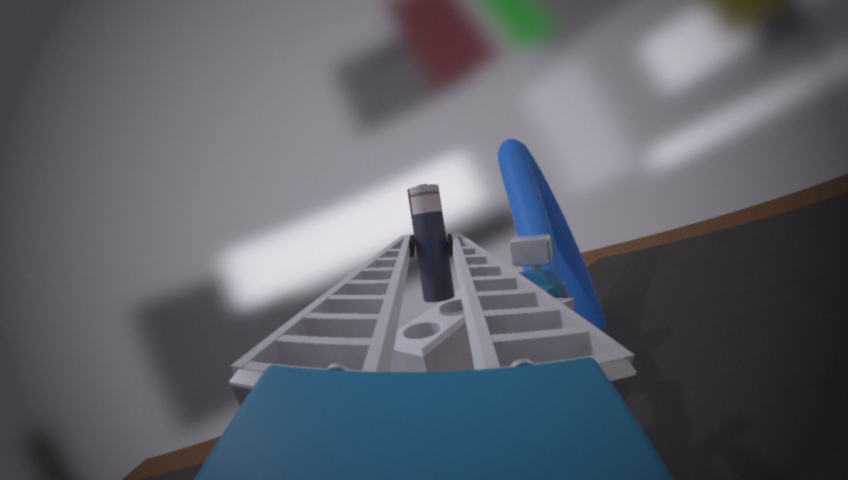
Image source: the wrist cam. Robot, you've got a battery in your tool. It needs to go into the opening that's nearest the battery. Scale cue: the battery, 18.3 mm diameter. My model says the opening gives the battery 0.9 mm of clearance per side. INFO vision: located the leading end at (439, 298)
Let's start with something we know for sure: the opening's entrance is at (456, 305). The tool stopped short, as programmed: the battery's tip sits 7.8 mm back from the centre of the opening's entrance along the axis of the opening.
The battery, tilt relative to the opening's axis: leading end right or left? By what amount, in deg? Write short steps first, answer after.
Leading end at (439, 298)
50 mm back along its center line: (426, 212)
If it were straight, that would be at (422, 213)
The difference has a component of 4.0 px right
At about 1.79 px/mm, that's 4.0 / 1.79 = 2.2 mm
Its tail end leans asin(2.2 / 50) = 3° that way, so its leading end points left
Answer: Left, 3 degrees
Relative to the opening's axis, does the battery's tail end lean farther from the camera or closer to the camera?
Farther
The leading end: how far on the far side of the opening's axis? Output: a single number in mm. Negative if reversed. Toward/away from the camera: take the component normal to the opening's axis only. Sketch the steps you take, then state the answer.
Leading end at (439, 298), opening at (456, 305)
Gap along the axis ≈ 7.8 mm
Pushed straight in, it lands at (441, 310)
Its miss has a component of 2.9 px closer to the camera
Scale that way ≈ 0.61 px/mm
Offset = 2.9 / 0.61 = 4.8 mm
Answer: -4.8
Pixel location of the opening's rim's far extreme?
(455, 299)
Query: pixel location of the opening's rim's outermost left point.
(440, 308)
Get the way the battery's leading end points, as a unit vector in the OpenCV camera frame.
[0.15, 0.99, 0.04]
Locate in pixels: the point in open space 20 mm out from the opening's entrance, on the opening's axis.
(450, 273)
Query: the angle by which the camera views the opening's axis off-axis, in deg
69 degrees
